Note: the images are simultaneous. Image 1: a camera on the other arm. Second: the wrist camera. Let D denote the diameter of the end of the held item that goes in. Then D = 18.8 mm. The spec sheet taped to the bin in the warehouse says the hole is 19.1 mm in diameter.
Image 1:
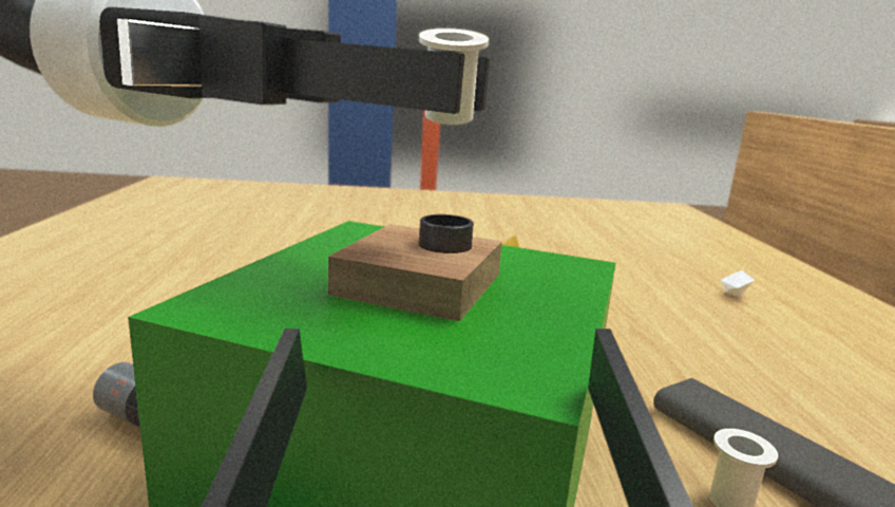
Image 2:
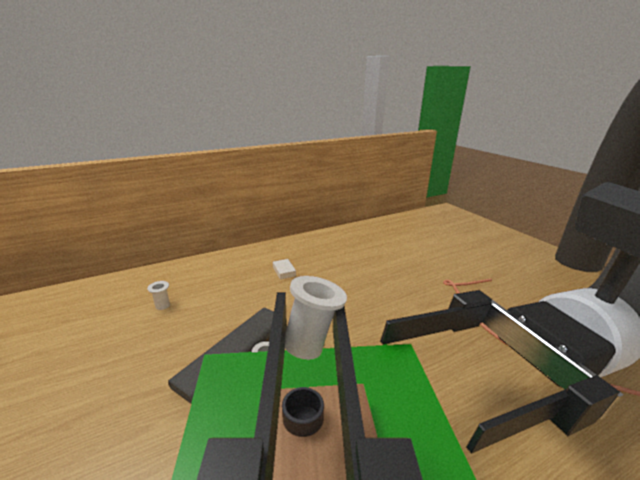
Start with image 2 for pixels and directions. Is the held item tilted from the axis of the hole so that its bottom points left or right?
Left
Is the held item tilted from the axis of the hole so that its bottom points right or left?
Left
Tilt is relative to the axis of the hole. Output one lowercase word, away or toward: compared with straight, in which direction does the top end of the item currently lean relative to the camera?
away
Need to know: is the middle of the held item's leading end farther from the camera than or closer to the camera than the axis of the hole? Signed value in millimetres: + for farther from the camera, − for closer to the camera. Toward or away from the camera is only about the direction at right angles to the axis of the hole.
-1.9
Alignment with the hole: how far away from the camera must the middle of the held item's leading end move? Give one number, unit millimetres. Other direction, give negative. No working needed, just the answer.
+1.9
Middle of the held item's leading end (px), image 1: (449, 116)
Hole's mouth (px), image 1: (446, 220)
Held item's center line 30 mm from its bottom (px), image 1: (454, 37)
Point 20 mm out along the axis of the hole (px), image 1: (449, 172)
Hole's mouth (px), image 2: (303, 403)
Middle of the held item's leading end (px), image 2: (302, 345)
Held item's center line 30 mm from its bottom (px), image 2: (318, 290)
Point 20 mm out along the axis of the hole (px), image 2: (302, 376)
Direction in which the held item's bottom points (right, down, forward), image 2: [-0.25, 0.91, 0.35]
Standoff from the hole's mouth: 42.5 mm
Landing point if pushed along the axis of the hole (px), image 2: (303, 406)
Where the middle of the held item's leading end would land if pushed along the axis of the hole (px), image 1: (442, 219)
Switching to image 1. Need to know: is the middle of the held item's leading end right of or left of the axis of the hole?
Left
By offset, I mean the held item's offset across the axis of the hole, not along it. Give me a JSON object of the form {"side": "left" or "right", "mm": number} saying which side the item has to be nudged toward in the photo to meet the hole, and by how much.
{"side": "right", "mm": 1.8}
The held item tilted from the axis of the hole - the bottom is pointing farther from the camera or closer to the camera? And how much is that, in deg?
Farther, 16°
